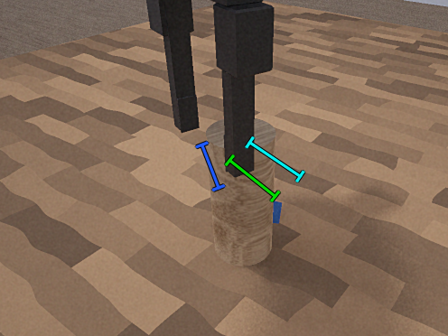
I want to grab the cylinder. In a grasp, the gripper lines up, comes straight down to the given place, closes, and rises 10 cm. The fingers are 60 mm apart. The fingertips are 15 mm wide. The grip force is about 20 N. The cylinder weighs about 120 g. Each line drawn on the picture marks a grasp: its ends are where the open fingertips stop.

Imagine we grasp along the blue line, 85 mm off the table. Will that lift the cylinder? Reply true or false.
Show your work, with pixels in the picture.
Open fingertips: (201, 144) and (218, 187)
Way in: clear.
The fingers overlap it by 23 mm from their tips.
They only catch its edge, so the first finger pushes it aside.
Answer: false
